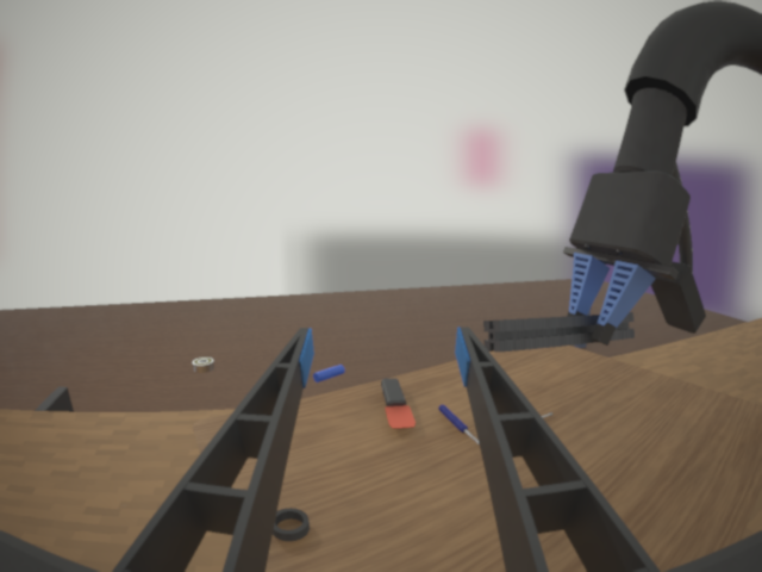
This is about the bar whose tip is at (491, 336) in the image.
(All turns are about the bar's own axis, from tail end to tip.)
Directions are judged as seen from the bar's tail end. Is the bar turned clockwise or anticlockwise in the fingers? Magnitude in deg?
Clockwise, 17°
